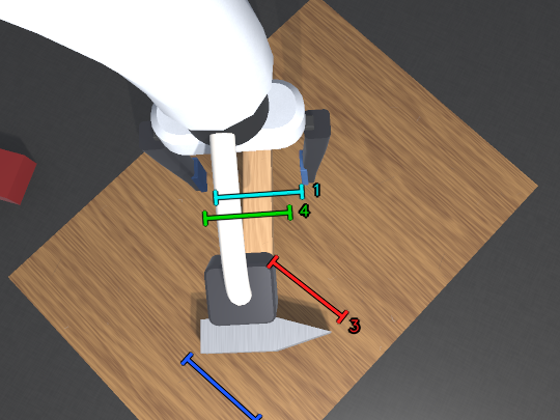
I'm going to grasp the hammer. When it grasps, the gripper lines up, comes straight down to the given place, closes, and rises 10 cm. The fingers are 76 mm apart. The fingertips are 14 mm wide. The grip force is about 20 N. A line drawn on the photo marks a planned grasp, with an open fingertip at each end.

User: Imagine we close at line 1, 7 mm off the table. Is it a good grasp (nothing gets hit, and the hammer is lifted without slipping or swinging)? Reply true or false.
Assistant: false
